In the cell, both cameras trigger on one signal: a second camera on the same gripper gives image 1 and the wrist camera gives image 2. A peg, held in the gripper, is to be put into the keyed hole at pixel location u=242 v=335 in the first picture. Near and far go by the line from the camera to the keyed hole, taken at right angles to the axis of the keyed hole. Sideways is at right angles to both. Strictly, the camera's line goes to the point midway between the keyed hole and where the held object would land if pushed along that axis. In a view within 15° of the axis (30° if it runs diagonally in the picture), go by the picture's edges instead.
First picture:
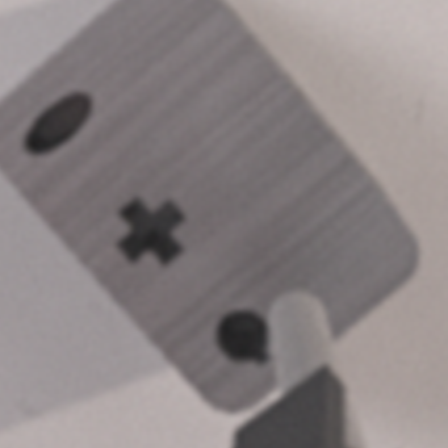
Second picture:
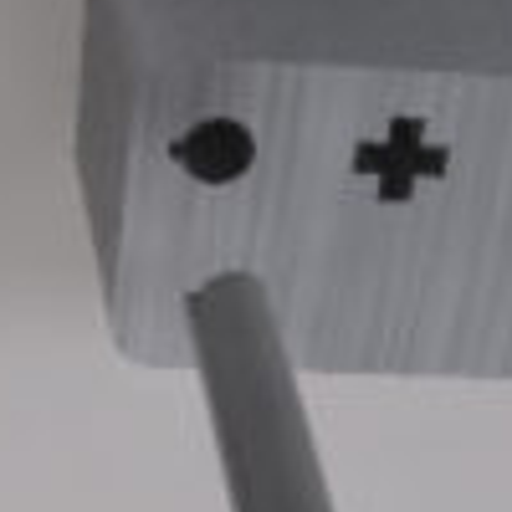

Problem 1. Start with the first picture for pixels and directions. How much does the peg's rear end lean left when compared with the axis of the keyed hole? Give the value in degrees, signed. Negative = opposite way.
0
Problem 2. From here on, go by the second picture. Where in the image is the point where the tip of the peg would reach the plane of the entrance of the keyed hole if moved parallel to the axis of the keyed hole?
(209, 226)
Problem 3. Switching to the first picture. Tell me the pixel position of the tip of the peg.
(296, 318)
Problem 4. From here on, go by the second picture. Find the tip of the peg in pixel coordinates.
(231, 300)
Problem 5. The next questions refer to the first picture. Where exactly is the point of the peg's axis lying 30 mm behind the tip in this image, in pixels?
(307, 365)
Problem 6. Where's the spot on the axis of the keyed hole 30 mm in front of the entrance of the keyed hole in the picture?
(245, 382)
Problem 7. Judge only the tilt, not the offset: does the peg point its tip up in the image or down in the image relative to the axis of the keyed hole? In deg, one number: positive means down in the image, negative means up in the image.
0
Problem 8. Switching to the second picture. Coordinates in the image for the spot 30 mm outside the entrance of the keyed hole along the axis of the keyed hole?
(260, 278)
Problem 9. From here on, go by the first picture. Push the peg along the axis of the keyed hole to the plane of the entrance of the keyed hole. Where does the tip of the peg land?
(291, 294)
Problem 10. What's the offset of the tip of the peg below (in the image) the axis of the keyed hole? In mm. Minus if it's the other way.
-7.6
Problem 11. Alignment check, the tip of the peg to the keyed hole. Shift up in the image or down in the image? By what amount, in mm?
Down, 7.6 mm
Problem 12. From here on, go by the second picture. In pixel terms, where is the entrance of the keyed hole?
(218, 151)
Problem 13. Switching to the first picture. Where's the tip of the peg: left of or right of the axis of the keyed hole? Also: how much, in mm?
Right, 9.0 mm
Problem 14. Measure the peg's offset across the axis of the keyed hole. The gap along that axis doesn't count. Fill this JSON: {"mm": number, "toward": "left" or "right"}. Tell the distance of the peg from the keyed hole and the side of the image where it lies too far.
{"mm": 9.0, "toward": "right"}
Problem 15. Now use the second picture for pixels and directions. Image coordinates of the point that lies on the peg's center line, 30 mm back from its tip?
(274, 451)
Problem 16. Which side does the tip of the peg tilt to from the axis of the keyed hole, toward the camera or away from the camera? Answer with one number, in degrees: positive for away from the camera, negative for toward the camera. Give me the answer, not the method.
-1
